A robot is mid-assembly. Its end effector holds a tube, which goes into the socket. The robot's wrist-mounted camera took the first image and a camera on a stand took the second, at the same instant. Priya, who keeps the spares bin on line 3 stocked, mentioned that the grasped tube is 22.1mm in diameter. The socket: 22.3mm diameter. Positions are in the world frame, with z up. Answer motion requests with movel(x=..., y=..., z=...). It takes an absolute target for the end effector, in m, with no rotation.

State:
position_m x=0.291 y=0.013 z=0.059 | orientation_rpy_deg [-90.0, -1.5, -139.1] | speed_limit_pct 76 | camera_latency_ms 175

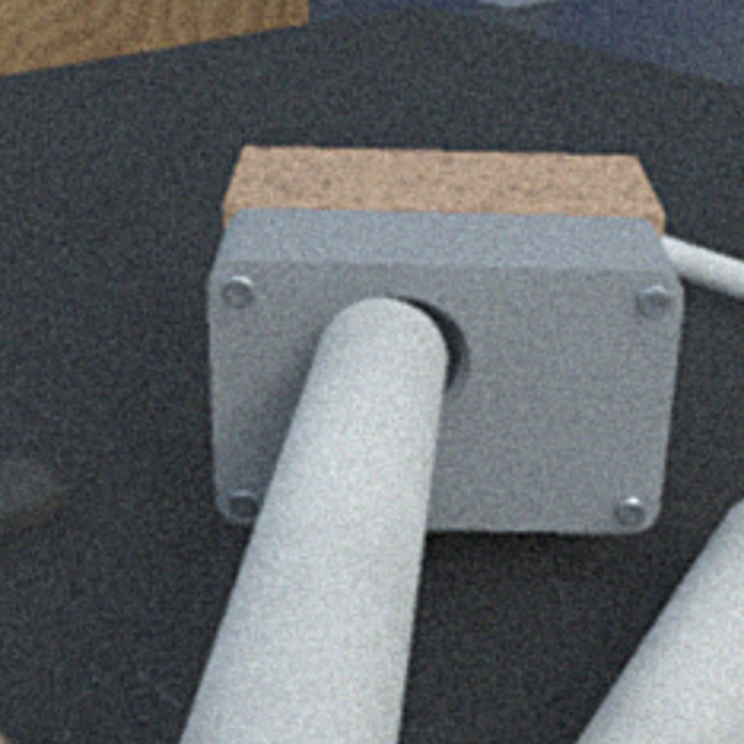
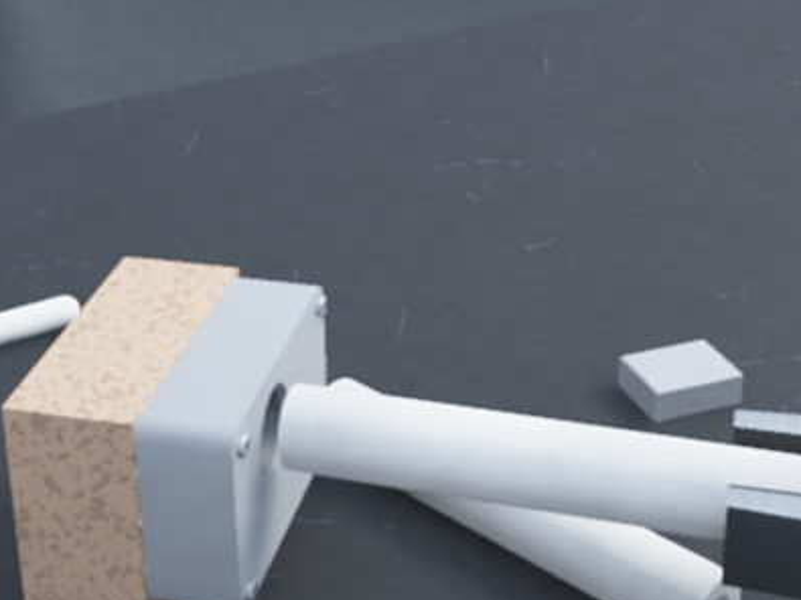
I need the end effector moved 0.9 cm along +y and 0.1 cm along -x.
movel(x=0.290, y=0.022, z=0.059)
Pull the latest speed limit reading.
76%
